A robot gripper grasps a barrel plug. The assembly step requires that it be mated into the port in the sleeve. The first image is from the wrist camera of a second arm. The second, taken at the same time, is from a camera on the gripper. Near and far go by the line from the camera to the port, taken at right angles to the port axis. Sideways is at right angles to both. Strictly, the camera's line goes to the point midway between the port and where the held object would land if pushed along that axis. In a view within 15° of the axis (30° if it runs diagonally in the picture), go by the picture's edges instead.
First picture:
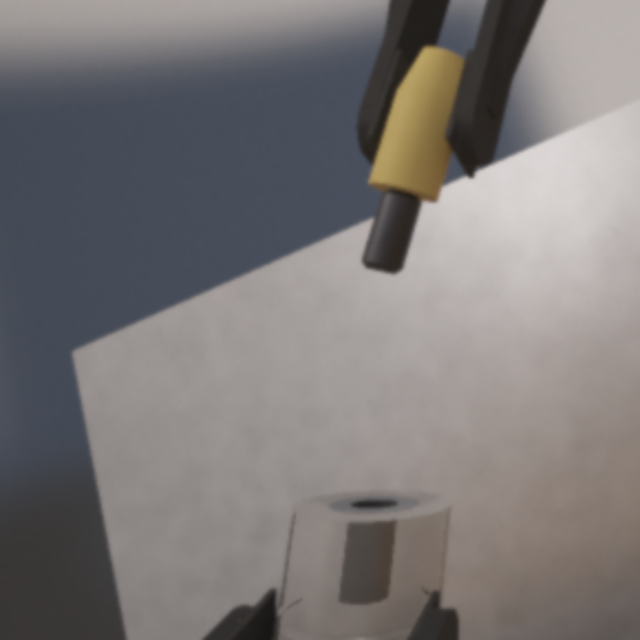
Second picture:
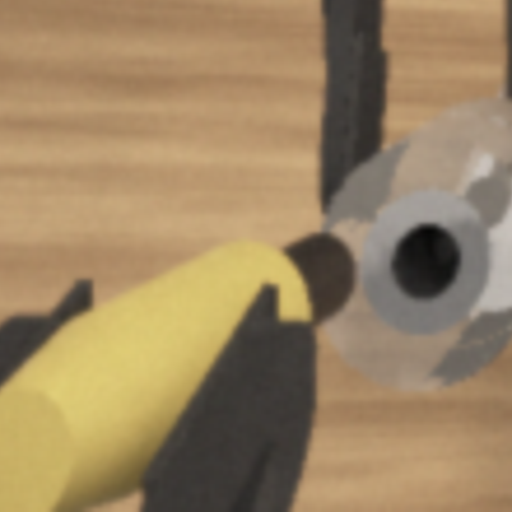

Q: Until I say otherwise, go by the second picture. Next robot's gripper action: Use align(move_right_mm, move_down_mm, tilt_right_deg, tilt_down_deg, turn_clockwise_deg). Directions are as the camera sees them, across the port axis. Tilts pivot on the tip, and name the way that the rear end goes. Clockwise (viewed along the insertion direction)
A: align(-0.2, 6.1, 9, -2, 0)
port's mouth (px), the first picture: [374, 504]
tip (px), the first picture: [380, 271]
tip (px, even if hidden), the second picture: [324, 272]
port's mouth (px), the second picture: [426, 261]
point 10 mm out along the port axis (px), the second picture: [394, 293]
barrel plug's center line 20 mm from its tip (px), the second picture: [154, 374]
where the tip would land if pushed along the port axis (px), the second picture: [434, 183]
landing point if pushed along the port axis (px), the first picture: [349, 514]
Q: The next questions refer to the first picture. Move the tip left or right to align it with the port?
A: right
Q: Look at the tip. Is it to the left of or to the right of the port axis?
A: left
